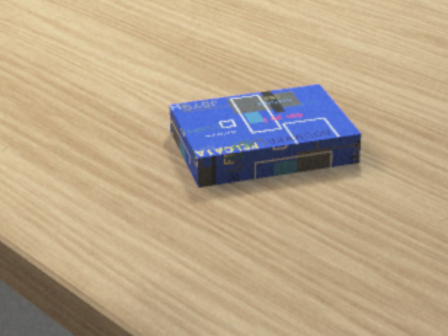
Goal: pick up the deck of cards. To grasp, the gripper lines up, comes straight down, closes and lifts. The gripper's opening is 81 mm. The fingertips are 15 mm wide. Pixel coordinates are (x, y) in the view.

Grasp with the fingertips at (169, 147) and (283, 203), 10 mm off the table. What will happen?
It slips out as the fingers close.
